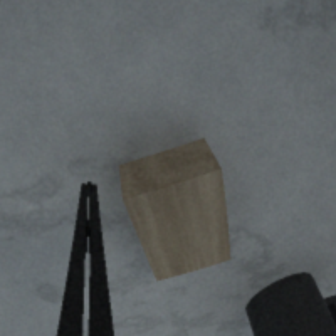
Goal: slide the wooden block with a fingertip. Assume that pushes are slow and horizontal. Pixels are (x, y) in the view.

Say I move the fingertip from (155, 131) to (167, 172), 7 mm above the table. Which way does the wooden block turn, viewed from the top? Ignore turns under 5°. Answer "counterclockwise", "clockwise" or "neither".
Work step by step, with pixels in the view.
In the view, it goes mostly down.
The center of mass is at (180, 217). Projected to the push's height, it's at (177, 208).
The push's line passes through the center of mass.
Pushing down, through the center of mass, slides it with almost no turn.
Answer: neither
